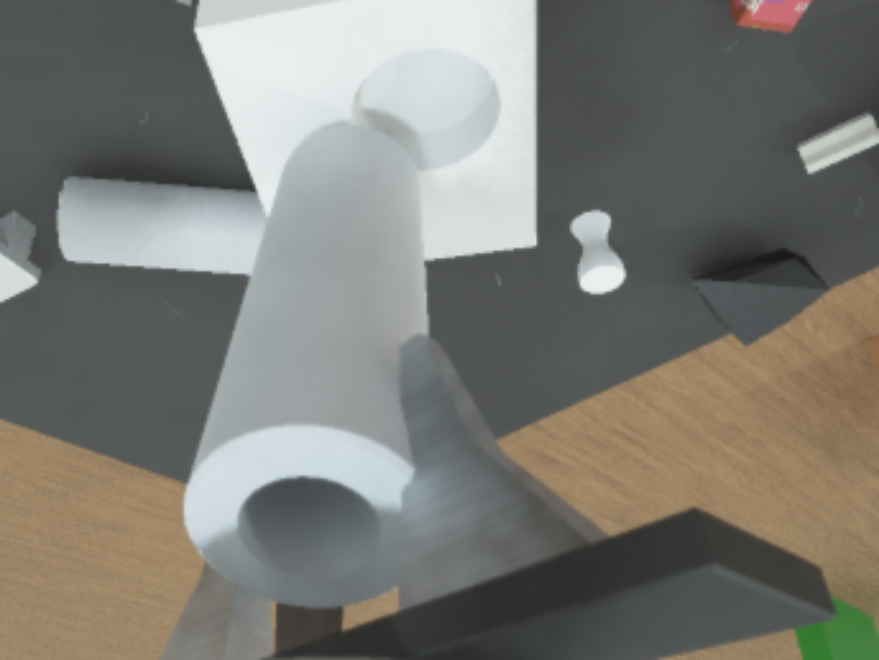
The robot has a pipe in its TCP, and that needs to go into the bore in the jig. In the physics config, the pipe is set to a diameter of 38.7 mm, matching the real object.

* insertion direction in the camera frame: [0.02, -0.84, 0.54]
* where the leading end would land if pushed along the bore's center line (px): (349, 162)
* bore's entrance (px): (425, 114)
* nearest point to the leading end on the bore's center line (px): (427, 147)
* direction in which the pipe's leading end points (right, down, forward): [0.08, -0.59, 0.80]

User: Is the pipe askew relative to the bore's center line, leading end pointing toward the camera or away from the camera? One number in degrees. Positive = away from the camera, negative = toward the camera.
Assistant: 21
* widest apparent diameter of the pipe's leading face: 141 px
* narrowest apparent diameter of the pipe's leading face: 133 px
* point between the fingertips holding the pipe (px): (326, 401)
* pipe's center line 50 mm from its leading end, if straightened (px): (348, 344)

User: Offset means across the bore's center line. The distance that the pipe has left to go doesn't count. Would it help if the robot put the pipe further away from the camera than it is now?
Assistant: No

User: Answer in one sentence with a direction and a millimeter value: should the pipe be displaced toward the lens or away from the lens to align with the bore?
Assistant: It should be displaced 15 mm toward the lens.
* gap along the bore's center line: 13 mm
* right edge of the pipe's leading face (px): (420, 192)

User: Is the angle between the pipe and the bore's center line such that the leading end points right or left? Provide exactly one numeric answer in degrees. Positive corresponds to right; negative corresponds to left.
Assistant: 1
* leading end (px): (349, 195)
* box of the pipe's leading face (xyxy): [279, 125, 420, 258]
